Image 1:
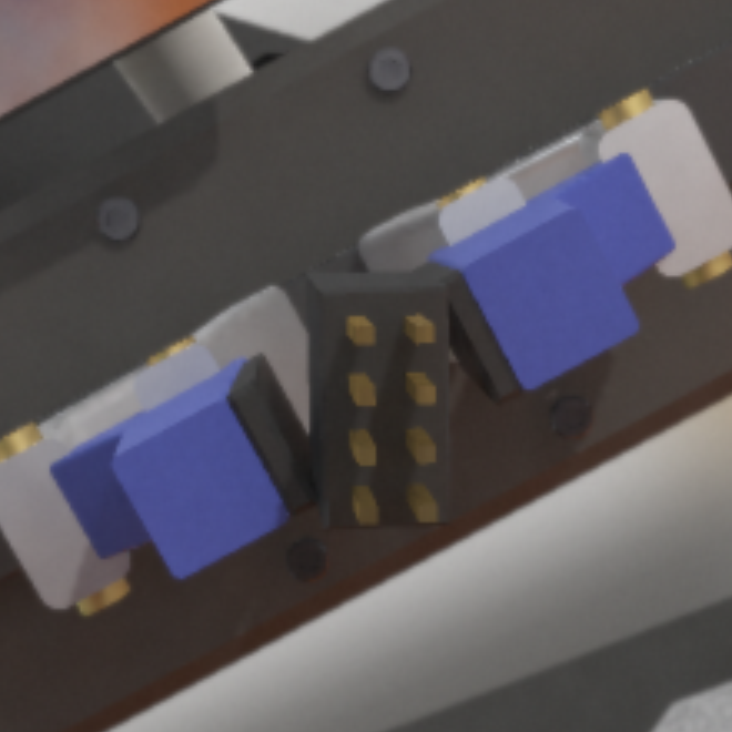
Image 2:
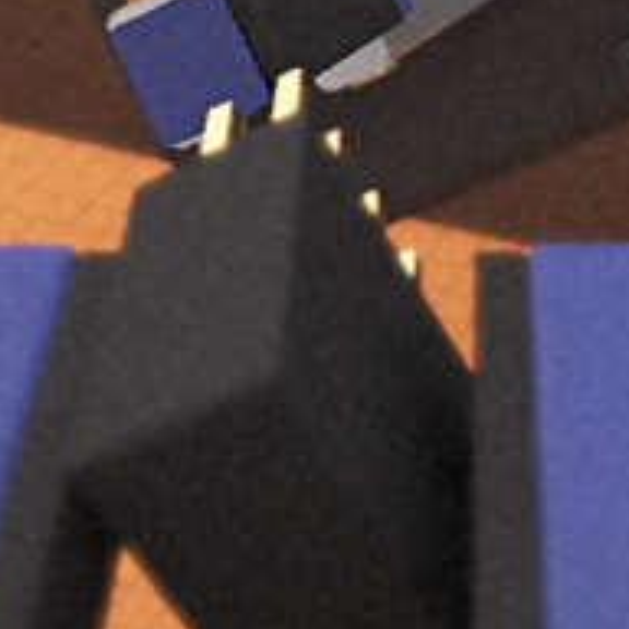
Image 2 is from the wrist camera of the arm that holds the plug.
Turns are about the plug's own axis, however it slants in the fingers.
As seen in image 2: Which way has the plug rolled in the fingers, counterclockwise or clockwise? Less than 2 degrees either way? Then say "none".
counterclockwise
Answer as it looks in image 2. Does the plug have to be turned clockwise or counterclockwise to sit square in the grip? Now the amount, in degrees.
clockwise, 27 degrees
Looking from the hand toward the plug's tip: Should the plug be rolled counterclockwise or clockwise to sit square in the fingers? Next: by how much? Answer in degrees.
clockwise, 27 degrees
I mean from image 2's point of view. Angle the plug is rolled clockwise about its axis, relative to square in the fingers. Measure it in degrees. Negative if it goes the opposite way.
-27
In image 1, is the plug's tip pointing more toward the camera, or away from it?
toward
